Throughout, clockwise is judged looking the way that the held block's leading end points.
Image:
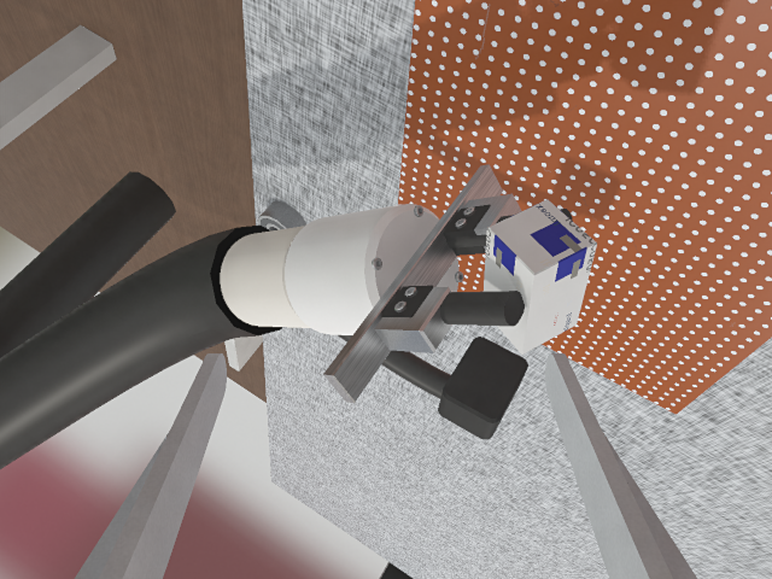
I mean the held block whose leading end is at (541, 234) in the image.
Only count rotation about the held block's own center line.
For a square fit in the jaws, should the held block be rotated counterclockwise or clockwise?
clockwise

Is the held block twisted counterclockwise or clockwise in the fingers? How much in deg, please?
counterclockwise, 29°
